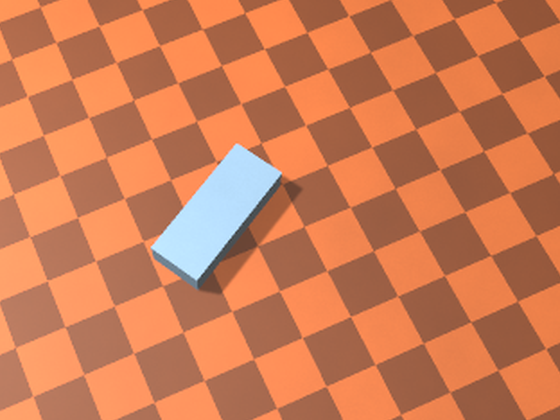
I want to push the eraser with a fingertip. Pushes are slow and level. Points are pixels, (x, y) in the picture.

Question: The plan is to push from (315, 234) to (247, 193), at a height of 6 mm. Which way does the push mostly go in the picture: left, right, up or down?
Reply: left

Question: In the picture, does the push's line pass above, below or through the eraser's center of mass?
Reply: Above it

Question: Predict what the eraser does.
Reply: It slides, and turns counterclockwise by about 25° (seen from above).
